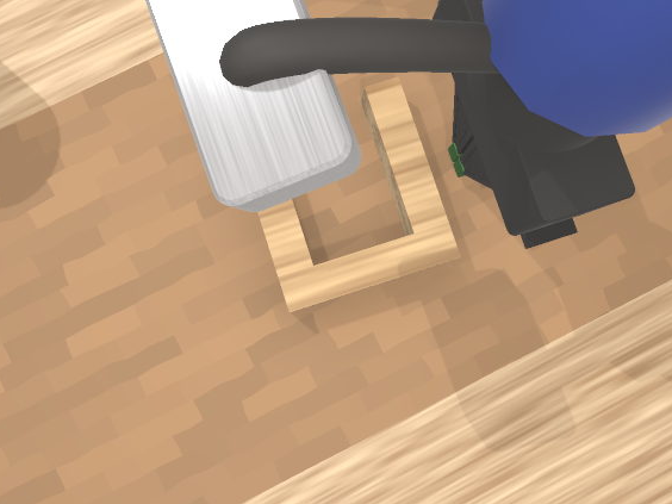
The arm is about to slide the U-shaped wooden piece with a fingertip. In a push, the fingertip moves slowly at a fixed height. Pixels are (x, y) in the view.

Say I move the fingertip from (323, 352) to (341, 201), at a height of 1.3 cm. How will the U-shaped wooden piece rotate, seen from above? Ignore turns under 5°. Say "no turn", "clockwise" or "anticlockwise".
clockwise
